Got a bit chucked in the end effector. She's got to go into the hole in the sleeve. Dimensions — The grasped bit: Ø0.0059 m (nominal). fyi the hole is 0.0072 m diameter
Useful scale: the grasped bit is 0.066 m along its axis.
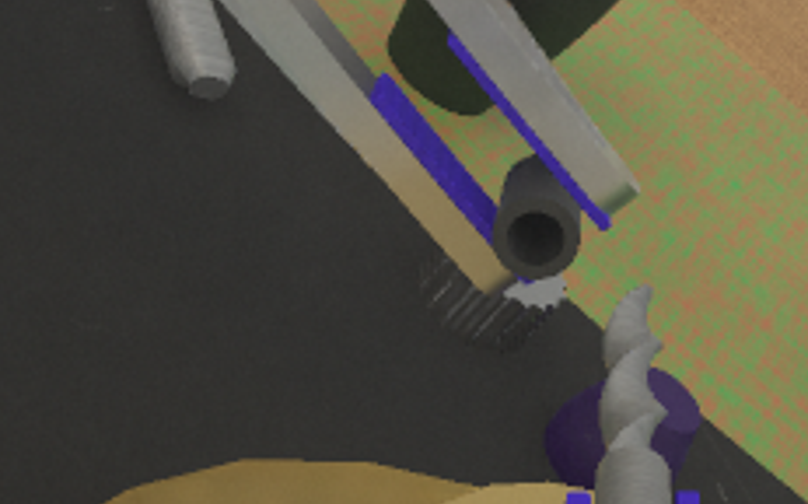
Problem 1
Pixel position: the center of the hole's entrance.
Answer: (535, 238)
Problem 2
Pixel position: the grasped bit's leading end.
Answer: (633, 305)
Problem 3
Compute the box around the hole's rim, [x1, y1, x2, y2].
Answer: [506, 211, 564, 265]
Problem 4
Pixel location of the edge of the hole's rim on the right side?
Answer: (564, 240)
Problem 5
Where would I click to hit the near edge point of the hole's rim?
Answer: (536, 211)
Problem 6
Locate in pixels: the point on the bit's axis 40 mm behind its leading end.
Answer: (632, 497)
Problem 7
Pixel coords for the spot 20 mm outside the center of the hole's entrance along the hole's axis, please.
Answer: (527, 292)
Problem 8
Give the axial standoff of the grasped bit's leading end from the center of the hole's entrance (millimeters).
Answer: 28.8 mm
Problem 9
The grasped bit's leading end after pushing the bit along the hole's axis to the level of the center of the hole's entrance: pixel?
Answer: (627, 225)
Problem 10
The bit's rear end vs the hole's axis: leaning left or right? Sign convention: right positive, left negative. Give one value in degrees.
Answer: -1
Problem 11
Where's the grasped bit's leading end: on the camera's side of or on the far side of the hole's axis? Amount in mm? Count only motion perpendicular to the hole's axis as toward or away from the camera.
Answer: camera's side, 2.2 mm
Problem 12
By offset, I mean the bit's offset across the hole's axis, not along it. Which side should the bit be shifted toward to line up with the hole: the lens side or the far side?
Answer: the far side
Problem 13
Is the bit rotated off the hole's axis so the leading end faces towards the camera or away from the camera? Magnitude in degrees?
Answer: towards, 2 degrees
